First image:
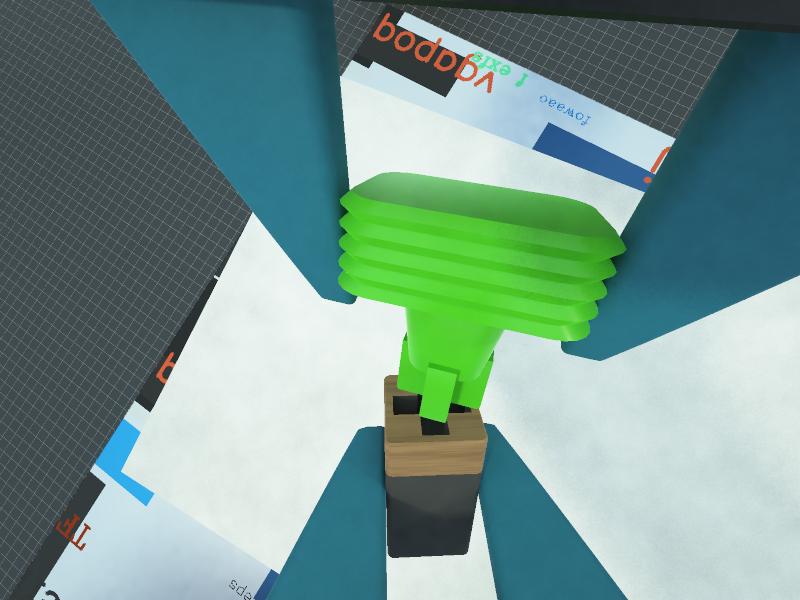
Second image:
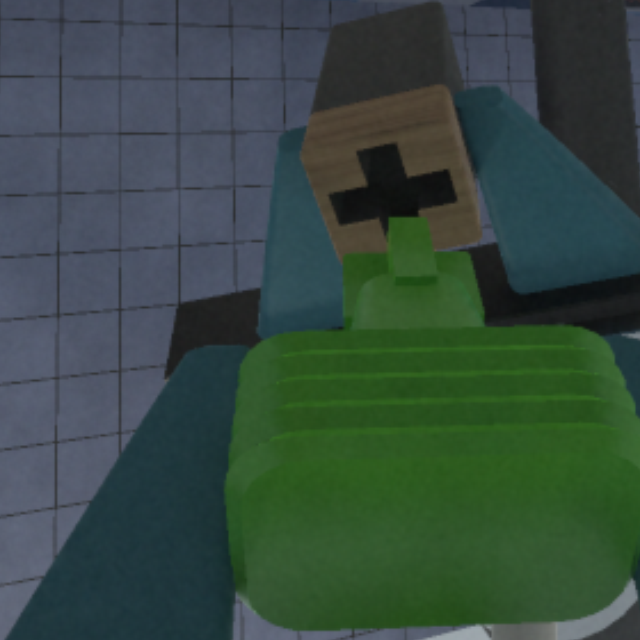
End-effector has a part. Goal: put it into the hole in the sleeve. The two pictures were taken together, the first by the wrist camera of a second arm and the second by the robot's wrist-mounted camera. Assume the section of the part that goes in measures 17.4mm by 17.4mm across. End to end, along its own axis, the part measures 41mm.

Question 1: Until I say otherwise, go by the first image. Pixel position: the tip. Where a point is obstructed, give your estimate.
(438, 390)
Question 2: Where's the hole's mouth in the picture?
(431, 404)
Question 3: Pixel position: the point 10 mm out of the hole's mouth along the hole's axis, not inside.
(433, 371)
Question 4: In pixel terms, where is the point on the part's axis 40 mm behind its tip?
(478, 203)
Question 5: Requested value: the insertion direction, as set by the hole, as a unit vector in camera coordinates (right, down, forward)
[0.00, 0.88, 0.48]
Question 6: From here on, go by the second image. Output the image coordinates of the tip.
(405, 266)
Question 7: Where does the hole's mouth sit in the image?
(392, 198)
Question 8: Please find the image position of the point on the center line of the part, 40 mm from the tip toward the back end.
(441, 538)
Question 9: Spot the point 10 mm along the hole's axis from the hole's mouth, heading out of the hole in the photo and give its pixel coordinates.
(390, 240)
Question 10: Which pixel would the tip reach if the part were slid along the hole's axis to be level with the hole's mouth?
(406, 226)
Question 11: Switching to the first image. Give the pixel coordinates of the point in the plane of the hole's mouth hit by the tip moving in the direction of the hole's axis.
(436, 421)
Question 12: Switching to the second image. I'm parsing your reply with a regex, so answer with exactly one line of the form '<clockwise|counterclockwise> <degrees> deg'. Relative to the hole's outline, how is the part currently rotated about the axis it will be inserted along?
clockwise 17 deg
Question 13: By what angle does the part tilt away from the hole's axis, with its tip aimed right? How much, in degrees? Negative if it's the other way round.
-6
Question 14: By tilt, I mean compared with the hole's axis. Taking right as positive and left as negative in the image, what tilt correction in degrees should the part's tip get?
6°
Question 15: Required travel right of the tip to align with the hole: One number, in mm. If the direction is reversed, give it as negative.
-2
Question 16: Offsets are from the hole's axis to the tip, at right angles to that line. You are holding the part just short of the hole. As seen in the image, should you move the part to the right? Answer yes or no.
No
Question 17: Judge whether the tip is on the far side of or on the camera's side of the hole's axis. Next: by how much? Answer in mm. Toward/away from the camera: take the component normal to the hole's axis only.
Far side, 5 mm
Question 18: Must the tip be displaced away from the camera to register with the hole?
No
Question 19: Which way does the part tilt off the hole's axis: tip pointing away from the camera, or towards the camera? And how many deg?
Away, 1°
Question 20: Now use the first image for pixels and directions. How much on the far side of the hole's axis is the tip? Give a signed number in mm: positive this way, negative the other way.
-5
